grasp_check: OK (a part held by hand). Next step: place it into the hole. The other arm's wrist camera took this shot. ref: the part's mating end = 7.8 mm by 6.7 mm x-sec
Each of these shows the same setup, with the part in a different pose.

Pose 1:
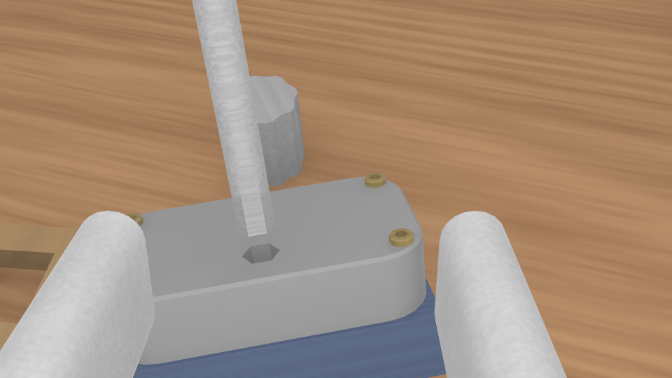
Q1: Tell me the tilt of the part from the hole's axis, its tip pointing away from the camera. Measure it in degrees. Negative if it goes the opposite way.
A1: 0
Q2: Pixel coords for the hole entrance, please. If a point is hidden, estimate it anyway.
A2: [260, 253]

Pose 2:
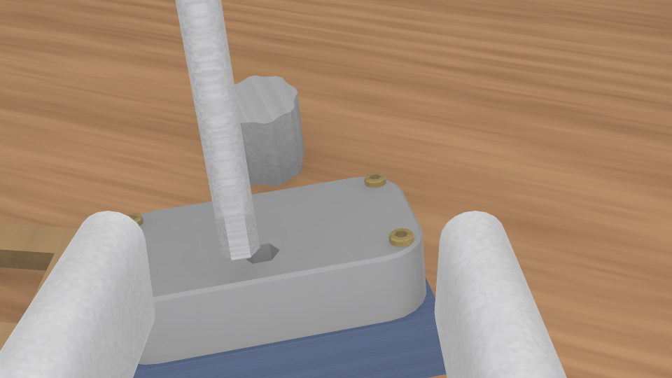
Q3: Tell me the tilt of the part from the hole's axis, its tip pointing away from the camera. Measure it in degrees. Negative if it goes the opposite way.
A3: -2
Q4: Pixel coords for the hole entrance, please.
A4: [260, 253]
